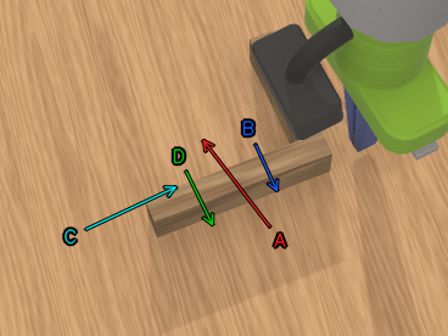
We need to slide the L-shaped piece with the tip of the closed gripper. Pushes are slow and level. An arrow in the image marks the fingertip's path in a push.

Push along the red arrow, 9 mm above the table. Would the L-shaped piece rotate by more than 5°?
Yes.
